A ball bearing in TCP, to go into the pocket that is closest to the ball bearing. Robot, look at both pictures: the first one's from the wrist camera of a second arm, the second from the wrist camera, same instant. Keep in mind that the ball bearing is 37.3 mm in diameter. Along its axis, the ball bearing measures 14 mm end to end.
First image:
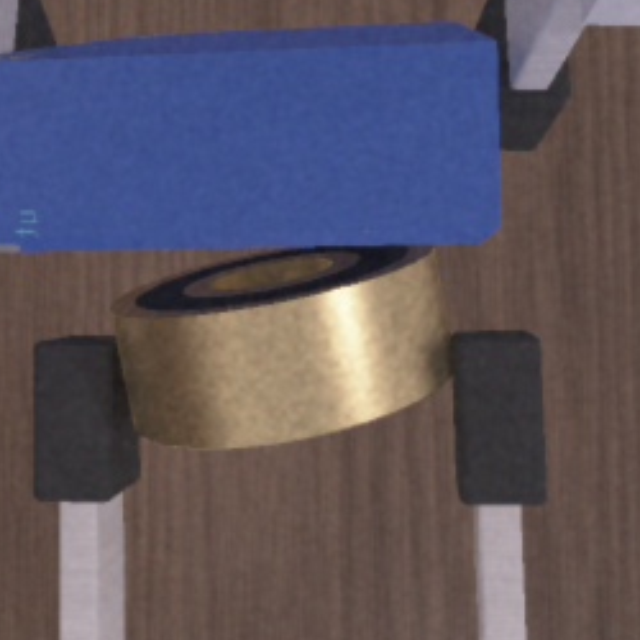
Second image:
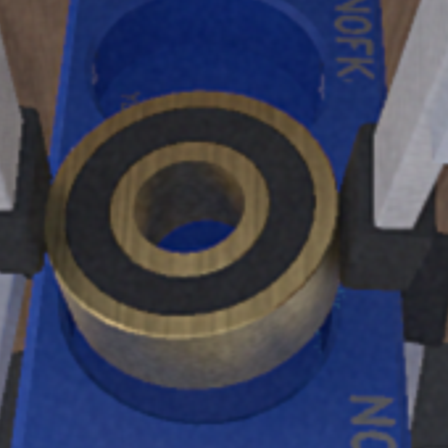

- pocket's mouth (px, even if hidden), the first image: (268, 201)
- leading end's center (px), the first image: (271, 273)
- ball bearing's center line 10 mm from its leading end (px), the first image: (287, 358)
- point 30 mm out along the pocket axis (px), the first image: (279, 456)
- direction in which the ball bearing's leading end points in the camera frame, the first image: [-0.19, -0.98, -0.06]
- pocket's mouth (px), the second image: (200, 297)
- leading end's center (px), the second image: (202, 264)
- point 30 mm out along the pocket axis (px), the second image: (208, 162)
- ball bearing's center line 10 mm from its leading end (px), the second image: (192, 223)
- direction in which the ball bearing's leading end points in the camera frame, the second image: [0.11, 0.51, 0.86]
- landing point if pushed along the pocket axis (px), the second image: (200, 297)
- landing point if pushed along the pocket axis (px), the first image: (268, 202)
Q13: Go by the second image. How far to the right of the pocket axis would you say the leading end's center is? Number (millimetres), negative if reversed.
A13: 0.0
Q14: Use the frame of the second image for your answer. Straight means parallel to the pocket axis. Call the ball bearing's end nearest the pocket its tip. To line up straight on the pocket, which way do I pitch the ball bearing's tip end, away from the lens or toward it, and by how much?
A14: Toward the lens, 3°
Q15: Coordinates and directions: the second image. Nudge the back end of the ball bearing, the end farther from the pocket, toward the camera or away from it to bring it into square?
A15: Away from it
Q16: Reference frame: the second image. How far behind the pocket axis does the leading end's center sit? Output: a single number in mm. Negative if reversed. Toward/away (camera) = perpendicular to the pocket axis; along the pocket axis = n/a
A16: 0.0
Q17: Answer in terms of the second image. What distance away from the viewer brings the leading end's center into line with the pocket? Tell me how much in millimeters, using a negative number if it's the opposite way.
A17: 0.0
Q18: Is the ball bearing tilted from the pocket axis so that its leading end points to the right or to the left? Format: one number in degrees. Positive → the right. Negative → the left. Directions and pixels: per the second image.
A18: 9
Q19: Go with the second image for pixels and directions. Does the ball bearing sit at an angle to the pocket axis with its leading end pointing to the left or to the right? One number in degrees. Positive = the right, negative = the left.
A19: 9
